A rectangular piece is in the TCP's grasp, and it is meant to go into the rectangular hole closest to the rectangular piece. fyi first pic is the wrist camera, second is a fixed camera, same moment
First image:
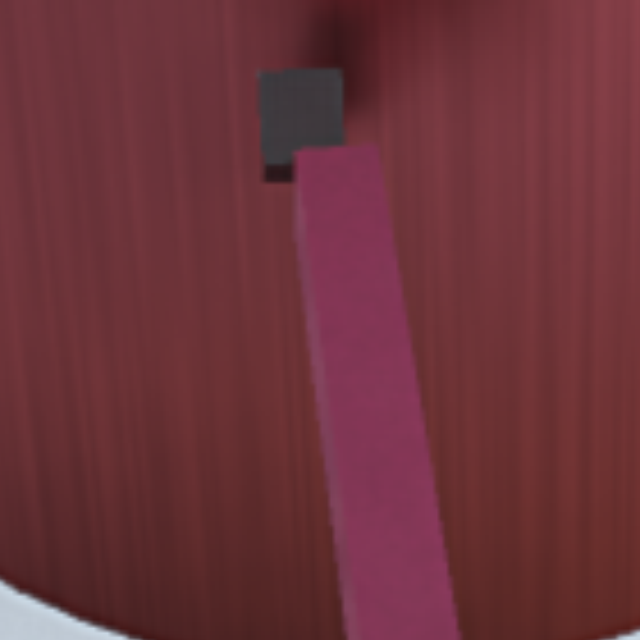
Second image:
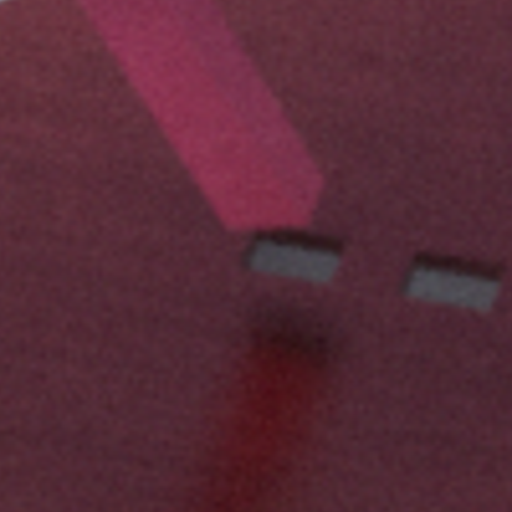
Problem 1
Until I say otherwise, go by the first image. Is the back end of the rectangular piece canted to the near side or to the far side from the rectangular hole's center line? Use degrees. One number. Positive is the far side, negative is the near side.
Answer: +17
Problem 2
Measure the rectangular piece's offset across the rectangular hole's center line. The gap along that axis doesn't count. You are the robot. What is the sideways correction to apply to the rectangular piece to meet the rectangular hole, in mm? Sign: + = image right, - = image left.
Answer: -2 mm
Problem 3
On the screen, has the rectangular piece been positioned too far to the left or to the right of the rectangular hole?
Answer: It has been positioned too far to the right.
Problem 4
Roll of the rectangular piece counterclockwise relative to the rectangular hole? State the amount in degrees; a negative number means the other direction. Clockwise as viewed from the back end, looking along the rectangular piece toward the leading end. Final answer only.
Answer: -2
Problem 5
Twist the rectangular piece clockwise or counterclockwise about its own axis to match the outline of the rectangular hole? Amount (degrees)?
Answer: 2 deg counterclockwise
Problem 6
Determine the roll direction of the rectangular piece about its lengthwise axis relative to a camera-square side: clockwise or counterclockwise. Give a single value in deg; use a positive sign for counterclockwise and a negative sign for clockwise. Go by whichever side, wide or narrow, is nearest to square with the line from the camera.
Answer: -6
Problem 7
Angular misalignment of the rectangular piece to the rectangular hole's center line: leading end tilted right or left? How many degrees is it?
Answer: 7 deg left
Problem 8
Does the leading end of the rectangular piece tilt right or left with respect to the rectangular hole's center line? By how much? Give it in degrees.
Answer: 7 deg left
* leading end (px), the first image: [335, 190]
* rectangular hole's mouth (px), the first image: [301, 125]
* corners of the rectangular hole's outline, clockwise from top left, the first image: [256, 70], [341, 67], [346, 179], [263, 182]
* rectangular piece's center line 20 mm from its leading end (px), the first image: [374, 452]
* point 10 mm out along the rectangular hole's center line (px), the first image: [300, 205]
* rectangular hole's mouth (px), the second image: [292, 252]
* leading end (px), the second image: [276, 204]
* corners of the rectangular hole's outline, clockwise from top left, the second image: [256, 223], [347, 238], [329, 283], [237, 267]
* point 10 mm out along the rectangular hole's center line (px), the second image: [281, 173]
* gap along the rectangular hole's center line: 8 mm
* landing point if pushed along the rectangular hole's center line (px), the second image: [285, 271]
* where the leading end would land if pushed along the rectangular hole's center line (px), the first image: [335, 123]
